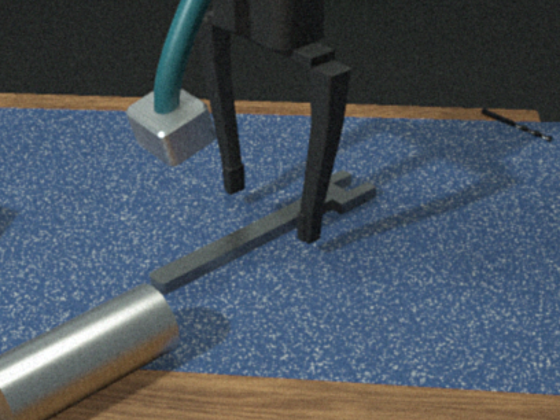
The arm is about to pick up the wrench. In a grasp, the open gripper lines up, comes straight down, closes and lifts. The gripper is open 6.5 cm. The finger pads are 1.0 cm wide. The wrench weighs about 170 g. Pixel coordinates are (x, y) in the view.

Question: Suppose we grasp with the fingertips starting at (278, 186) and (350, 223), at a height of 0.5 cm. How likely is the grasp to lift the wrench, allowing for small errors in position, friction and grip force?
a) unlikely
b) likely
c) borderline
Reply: b
